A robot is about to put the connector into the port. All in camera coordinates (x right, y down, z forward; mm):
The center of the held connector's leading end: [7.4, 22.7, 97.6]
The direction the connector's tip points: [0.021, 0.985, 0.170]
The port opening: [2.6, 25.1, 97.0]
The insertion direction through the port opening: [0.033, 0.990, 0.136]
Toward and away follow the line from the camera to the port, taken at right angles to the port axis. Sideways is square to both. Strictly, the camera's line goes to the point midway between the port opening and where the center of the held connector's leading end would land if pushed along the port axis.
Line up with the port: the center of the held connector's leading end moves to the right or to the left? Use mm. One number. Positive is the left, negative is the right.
4.8

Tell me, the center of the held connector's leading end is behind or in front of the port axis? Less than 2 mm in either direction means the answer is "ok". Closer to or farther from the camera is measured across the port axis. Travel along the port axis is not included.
ok

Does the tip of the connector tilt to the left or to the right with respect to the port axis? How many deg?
0.8° left

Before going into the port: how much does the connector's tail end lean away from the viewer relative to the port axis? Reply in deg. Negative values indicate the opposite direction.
-2.0
